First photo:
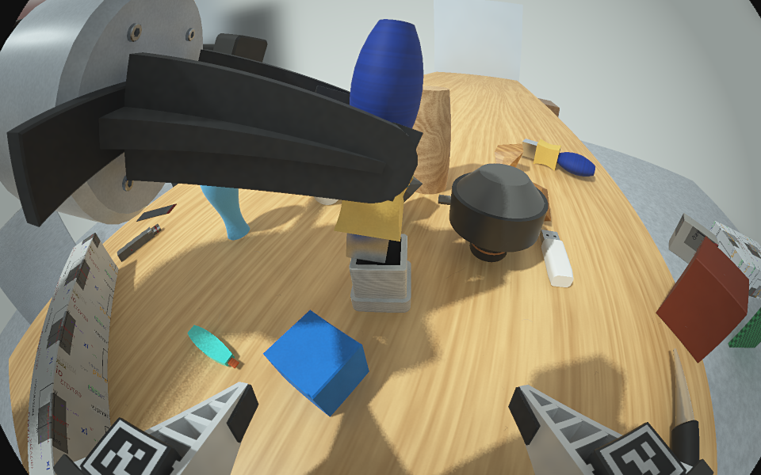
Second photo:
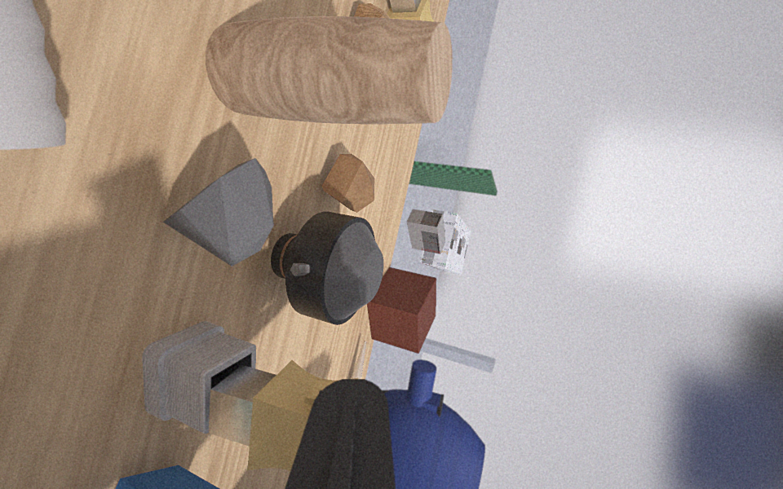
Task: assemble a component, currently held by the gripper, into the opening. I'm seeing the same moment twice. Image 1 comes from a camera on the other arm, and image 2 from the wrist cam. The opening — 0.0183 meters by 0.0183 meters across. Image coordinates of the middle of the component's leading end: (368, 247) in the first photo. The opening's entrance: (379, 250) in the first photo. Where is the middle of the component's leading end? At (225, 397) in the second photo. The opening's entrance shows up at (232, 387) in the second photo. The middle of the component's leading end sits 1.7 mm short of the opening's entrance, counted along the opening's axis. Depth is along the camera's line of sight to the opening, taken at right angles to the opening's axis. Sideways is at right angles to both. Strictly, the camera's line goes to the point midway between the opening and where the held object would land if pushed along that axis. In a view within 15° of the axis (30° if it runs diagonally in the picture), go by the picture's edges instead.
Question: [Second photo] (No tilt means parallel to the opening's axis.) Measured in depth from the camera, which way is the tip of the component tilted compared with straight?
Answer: Toward the camera
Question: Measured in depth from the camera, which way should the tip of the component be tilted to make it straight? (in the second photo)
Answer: Away from the camera
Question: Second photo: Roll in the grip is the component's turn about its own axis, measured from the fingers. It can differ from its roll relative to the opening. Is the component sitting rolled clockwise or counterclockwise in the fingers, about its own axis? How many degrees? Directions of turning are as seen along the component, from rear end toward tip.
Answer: 17° clockwise
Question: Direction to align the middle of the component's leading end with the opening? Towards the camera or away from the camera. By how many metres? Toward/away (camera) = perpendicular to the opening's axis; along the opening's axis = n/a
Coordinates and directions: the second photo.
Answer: 0.0031 m away
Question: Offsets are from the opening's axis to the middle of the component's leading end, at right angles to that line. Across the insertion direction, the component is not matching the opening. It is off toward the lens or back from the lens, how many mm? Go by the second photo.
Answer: Toward the lens, 3.1 mm.
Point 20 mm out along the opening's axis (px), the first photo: (376, 211)
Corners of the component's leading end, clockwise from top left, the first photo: (354, 233), (387, 238), (383, 263), (347, 257)
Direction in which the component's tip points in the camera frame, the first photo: [-0.13, 0.75, 0.65]
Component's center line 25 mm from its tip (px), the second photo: (291, 417)
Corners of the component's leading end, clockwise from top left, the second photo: (210, 389), (240, 366), (237, 403), (208, 430)
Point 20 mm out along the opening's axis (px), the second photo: (277, 406)
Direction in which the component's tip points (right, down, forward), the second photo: [-0.96, -0.19, 0.19]
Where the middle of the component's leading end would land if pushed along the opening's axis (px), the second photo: (221, 395)
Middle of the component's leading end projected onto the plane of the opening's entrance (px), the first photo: (368, 250)
